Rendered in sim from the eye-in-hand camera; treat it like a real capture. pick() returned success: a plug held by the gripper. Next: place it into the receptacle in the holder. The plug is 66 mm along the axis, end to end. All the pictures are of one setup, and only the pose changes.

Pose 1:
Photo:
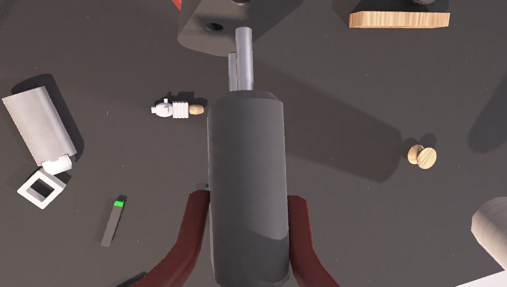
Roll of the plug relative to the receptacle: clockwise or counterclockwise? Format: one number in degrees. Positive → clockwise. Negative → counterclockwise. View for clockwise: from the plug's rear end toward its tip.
-17

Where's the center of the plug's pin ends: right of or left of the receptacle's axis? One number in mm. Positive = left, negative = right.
-4

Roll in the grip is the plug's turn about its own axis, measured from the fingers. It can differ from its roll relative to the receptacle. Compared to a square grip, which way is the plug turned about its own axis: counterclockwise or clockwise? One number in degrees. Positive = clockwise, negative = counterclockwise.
10

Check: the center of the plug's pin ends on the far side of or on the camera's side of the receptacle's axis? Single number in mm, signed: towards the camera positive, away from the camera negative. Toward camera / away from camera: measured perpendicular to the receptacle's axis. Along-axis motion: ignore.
-1
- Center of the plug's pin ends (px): [238, 42]
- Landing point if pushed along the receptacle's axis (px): [240, 18]

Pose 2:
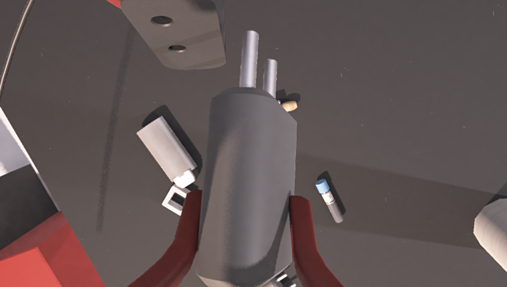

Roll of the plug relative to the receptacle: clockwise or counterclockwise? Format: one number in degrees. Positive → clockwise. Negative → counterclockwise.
-21

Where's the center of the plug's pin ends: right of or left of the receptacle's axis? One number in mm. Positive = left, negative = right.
-27

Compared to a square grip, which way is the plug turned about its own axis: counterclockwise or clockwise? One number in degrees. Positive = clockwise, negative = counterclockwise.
-21

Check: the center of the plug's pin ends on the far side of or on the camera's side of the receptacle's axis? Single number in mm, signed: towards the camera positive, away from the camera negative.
-1
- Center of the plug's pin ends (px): [261, 48]
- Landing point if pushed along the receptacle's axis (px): [260, 35]

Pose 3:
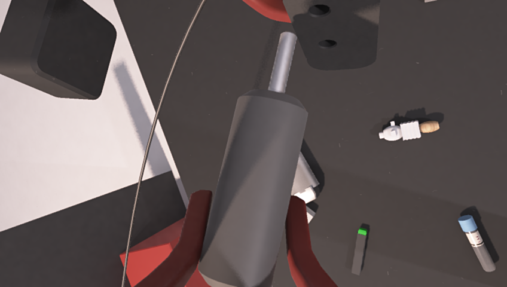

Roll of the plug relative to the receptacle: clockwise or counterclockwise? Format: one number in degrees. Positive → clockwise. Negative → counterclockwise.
20

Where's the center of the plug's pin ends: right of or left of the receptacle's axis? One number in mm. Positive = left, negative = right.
11

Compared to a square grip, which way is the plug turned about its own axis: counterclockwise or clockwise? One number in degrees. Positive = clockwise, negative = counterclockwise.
0

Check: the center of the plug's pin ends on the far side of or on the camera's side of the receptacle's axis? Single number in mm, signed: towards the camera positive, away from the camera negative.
-2
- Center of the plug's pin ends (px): [285, 48]
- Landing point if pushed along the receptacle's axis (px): [286, 32]

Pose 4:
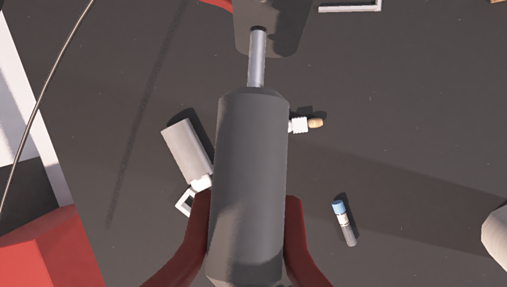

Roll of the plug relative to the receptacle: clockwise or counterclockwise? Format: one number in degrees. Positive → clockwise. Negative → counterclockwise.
0

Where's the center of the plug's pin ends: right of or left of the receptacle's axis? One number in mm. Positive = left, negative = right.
0

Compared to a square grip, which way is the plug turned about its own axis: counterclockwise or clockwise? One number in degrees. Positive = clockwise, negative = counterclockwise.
0

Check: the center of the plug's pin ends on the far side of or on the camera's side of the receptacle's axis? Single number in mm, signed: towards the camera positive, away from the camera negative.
0
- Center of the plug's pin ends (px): [257, 47]
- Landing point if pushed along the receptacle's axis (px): [259, 14]

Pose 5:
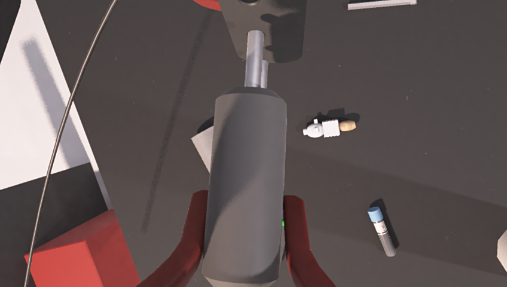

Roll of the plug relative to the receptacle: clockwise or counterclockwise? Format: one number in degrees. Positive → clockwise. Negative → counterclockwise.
0

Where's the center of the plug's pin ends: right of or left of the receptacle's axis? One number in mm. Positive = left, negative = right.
-2

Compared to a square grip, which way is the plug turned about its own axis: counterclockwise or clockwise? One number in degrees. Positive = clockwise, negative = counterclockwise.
-7

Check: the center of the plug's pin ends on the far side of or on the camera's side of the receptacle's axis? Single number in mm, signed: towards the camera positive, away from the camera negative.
-7
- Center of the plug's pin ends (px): [259, 48]
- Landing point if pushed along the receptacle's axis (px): [260, 31]

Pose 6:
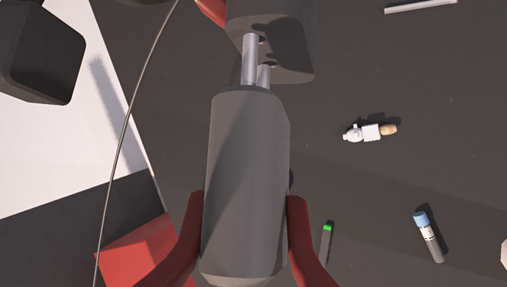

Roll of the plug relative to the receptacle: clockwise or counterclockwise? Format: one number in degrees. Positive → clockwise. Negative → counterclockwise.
2

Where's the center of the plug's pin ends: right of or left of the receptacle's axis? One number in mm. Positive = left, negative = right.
2

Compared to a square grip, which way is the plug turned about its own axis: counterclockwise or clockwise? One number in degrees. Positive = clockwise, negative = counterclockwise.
-14

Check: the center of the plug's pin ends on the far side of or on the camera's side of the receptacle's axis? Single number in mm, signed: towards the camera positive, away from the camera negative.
8
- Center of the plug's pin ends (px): [258, 52]
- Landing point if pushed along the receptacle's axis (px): [258, 41]

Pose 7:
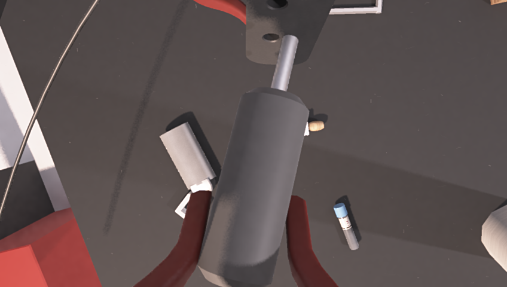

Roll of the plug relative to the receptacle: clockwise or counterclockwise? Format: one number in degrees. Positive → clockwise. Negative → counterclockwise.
-1

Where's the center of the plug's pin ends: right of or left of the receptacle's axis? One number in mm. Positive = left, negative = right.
-4

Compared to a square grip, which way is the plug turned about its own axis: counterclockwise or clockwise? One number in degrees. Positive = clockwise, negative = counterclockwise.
0

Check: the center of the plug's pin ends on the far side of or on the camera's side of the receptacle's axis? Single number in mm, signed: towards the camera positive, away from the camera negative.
-5
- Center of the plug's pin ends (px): [286, 53]
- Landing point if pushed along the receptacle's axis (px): [287, 30]
